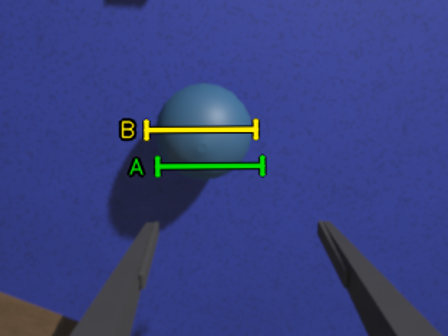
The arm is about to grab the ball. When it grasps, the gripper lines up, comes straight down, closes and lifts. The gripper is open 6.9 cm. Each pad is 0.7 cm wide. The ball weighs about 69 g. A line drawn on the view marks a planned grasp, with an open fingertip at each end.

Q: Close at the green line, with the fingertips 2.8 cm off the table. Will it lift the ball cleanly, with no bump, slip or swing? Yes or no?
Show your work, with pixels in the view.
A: Open fingertips: (157, 166) and (262, 165)
Way in: clear.
The fingers overlap it by 2.3 cm from their tips.
They only catch its edge, so the first finger pushes it aside.
Answer: No
